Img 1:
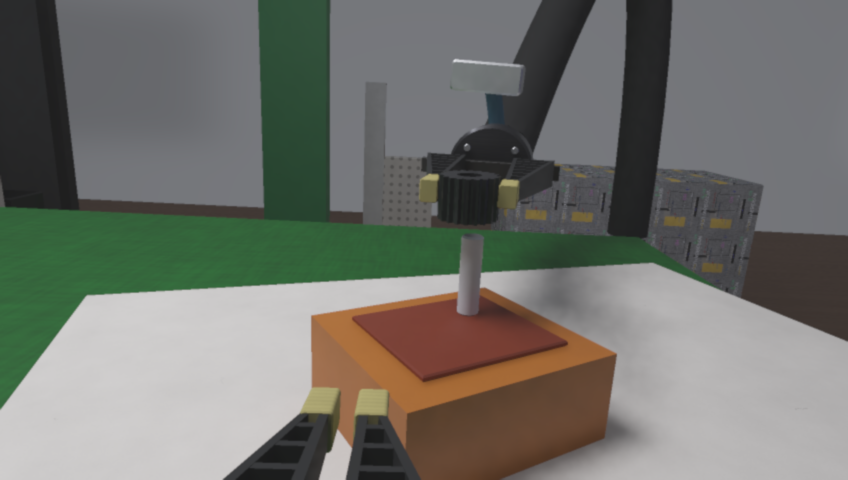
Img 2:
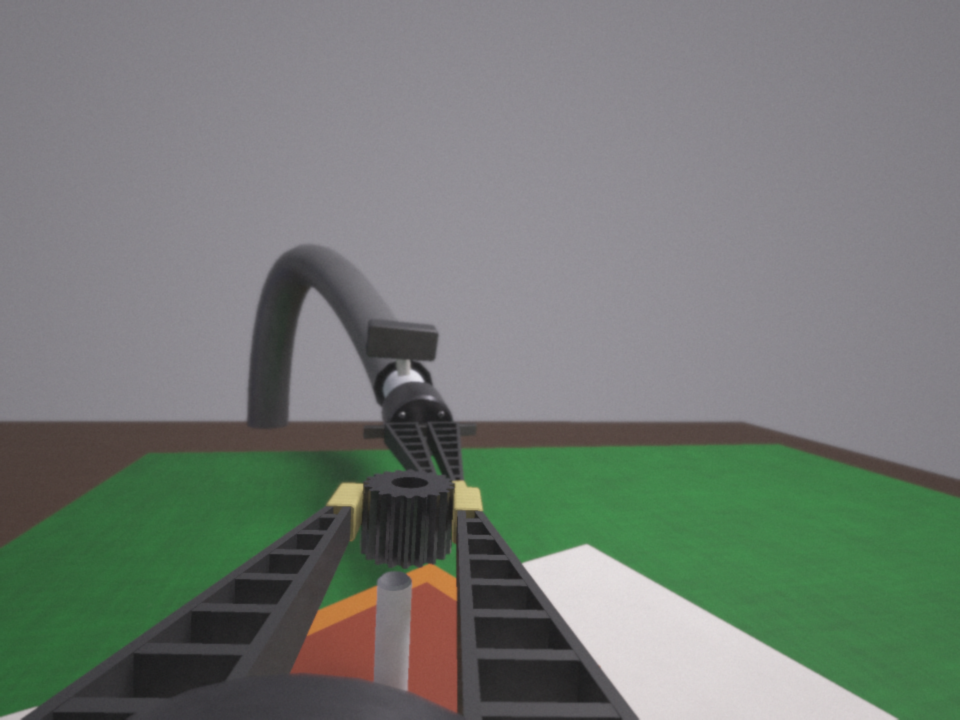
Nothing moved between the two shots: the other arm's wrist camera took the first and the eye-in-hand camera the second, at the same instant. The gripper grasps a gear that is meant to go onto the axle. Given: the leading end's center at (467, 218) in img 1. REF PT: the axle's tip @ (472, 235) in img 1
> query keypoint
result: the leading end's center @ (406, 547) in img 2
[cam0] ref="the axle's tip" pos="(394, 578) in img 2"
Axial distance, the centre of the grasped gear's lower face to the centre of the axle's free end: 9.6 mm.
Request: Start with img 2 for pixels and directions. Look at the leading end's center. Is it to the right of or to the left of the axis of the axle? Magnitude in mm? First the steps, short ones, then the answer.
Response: Leading end at (406, 547), axle at (394, 578)
Gap along the axis ≈ 9.6 mm
Pushed straight on, it lands at (405, 573)
Its miss has a component of 10.1 px right
Scale that way ≈ 2.91 px/mm
Offset = 10.1 / 2.91 = 3.5 mm
Final answer: Right, 3.5 mm
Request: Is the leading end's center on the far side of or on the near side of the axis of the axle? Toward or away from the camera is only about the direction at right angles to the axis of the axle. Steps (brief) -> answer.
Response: Img 2: leading end at (406, 547), axle at (394, 578)
Img 1: leading end at (467, 218), axle at (472, 235)
Let g be the gap along the axis, d the offset away from img 2's camera, and s the offset to the right in img 2
s ≈ 3.5 mm
In img 2 it looks 9.9 mm out along the axis: 0.87 g + 0.49 d - 0.01 s = 9.9
In img 1 it looks 8.7 mm out along the axis: 0.97 g - 0.23 d = 8.7
Solving: g = 9.7 mm, d = 3.1 mm
Final answer: Far side
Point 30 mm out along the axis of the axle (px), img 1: (476, 179)
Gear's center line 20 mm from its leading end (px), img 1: (469, 180)
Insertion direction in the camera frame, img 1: [-0.05, 0.97, 0.25]
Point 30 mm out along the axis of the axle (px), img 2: (398, 493)
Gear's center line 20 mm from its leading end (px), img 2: (409, 490)
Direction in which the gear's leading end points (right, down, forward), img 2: [-0.06, 1.00, 0.04]
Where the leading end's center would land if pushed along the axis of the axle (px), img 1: (466, 236)
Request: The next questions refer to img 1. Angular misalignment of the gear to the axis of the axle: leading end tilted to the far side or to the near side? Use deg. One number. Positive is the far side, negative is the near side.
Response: +2
